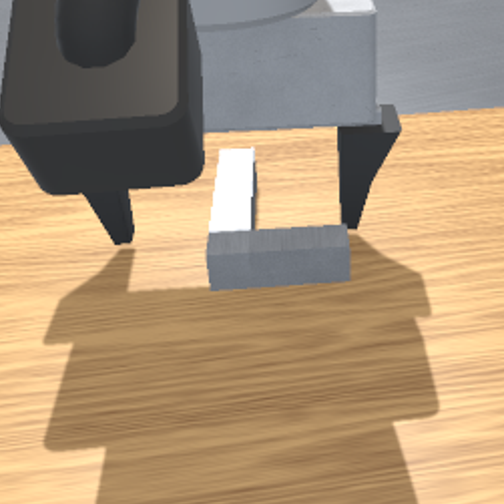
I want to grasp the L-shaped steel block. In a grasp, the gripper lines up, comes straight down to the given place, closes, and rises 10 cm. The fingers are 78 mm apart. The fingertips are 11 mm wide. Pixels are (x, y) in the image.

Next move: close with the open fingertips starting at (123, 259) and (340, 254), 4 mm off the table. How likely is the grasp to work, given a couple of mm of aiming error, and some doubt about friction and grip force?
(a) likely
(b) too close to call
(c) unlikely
c
